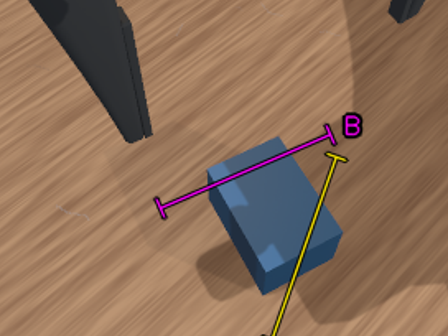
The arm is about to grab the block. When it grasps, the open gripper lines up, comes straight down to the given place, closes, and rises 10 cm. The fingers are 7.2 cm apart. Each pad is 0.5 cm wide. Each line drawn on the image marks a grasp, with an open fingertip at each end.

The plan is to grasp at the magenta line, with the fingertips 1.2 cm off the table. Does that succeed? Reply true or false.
true
